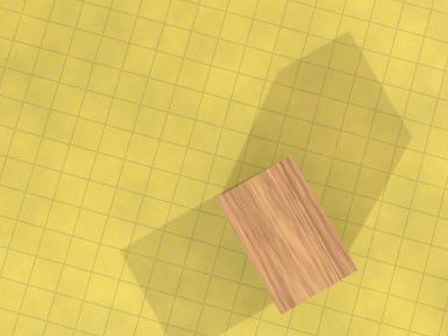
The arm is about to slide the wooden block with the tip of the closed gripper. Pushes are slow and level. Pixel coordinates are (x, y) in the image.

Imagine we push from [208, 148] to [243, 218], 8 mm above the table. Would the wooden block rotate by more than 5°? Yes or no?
Yes
